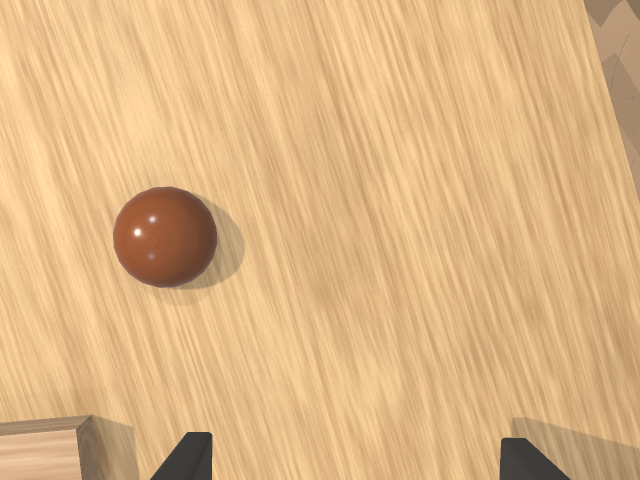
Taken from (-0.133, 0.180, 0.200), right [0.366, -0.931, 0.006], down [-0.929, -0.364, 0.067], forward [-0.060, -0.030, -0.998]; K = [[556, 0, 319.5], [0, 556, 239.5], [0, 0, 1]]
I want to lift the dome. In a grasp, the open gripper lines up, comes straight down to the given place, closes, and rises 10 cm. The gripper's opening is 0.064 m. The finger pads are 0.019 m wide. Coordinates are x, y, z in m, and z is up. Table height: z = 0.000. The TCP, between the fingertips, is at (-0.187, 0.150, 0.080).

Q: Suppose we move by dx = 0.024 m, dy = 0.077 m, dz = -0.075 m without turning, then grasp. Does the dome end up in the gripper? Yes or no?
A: Yes
